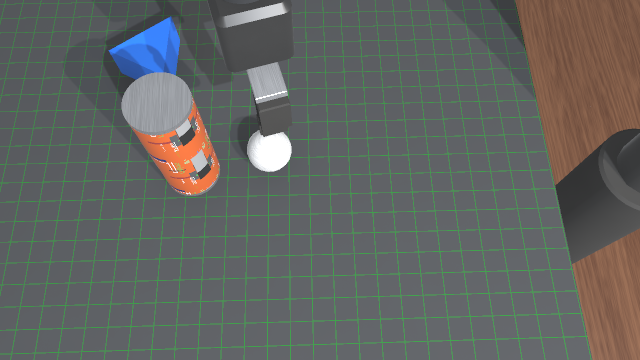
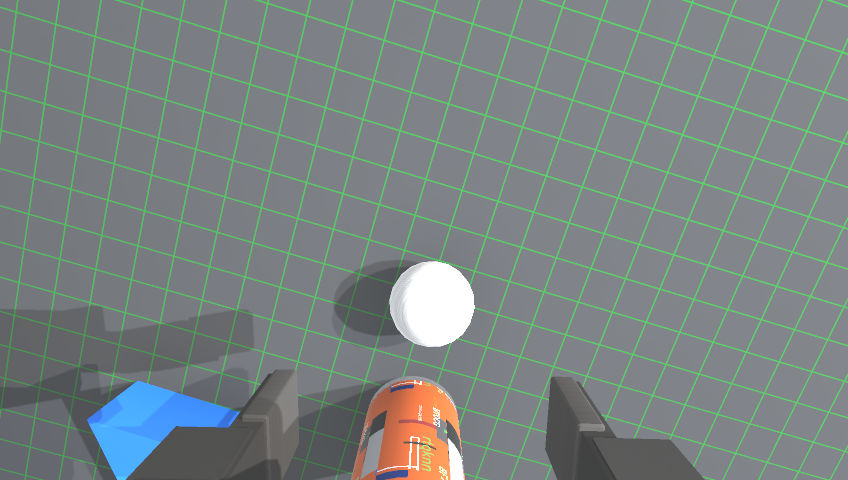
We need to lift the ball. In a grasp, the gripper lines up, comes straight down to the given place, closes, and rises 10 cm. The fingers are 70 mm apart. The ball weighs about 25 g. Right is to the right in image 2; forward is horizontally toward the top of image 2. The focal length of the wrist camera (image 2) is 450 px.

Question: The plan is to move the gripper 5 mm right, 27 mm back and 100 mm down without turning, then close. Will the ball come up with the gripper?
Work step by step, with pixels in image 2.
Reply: Open fingertips: (366, 349) and (503, 353)
Their height above the table: 26 mm
Way in: clear.
The fingers overlap it by 12 mm from their tips.
They meet a corner or a slope.
That's too steep for friction to hold.
Answer: No
